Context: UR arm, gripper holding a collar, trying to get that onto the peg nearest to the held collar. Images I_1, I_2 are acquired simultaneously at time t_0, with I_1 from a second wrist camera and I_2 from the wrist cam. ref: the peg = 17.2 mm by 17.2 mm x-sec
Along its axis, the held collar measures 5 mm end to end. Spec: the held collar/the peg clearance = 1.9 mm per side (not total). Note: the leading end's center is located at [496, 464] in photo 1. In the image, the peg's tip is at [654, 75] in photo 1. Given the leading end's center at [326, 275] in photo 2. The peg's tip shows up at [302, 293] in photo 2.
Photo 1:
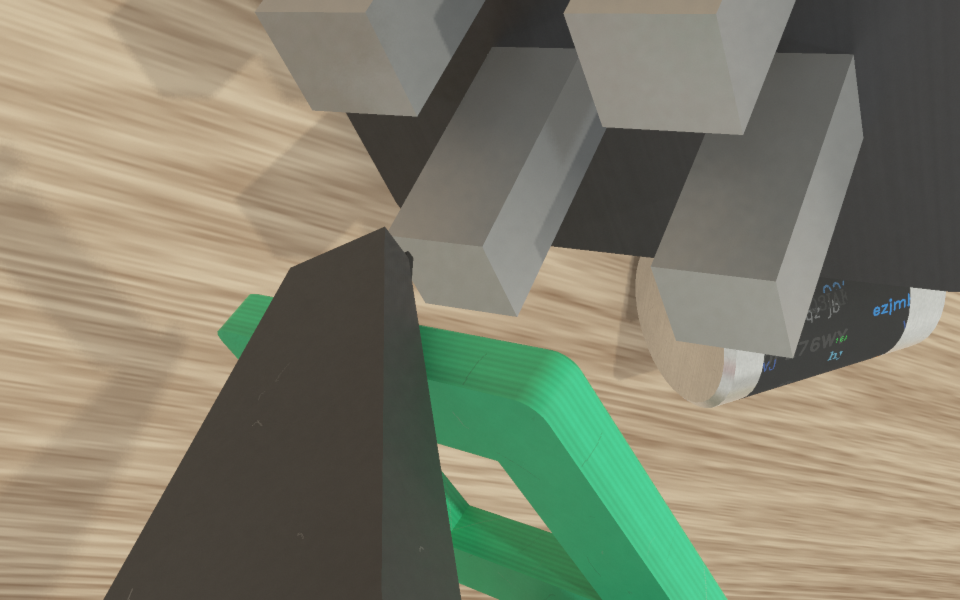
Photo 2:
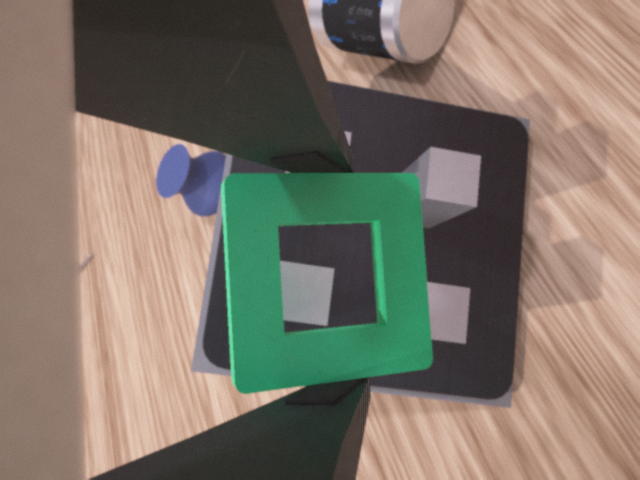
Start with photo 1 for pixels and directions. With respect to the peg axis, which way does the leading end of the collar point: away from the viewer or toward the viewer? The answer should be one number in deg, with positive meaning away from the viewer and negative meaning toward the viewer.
-3
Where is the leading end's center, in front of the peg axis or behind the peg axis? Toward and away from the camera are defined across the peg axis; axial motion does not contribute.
behind
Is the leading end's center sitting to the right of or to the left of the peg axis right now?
right
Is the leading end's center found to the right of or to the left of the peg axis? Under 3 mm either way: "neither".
neither
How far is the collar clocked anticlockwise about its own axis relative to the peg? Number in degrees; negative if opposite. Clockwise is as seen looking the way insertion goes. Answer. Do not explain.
12
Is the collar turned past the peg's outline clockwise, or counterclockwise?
counterclockwise
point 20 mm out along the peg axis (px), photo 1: [592, 210]
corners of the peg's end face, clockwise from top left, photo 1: [563, 13], [716, 14], [743, 135], [602, 127]
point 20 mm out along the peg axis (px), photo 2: [311, 290]
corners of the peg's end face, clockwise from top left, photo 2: [278, 260], [334, 268], [327, 325], [269, 318]
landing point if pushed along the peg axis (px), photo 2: [300, 287]
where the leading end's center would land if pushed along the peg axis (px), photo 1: [665, 86]
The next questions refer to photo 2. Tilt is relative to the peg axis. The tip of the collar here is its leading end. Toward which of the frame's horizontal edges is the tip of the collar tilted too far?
Toward the top edge
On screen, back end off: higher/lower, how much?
Lower, 4°
